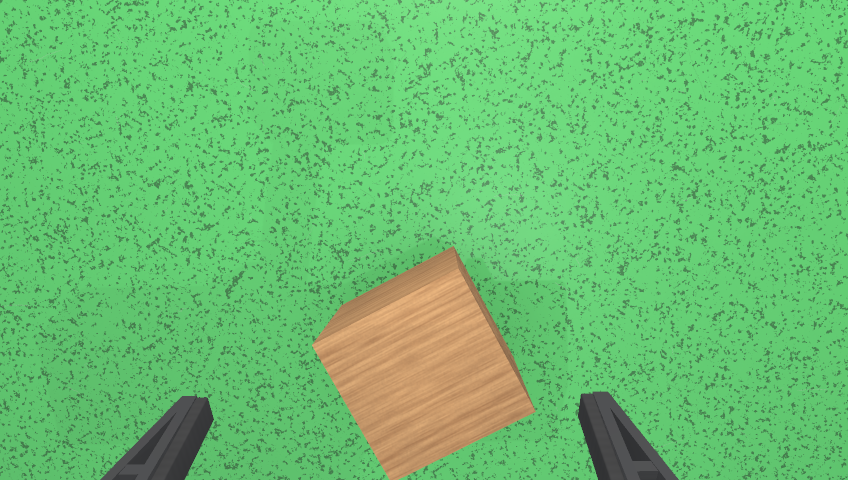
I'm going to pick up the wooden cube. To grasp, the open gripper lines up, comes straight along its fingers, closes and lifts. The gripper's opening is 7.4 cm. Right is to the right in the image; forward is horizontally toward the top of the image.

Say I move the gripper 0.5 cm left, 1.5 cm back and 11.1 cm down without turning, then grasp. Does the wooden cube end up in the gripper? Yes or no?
No

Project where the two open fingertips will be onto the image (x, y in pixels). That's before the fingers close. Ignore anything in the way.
(314, 325) and (494, 323)

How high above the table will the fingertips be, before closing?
0.9 cm

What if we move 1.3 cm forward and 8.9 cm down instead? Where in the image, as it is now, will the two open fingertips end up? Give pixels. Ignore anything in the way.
(312, 267) and (516, 264)

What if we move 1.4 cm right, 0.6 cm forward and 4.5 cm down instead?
(324, 319) and (587, 315)

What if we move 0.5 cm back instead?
(213, 432) and (577, 429)

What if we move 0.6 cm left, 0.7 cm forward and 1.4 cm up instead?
(143, 401) and (567, 396)

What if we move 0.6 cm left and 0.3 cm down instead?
(192, 400) and (547, 396)

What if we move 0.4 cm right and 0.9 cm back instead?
(235, 447) and (599, 444)

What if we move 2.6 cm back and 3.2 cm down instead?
(266, 449) and (544, 447)
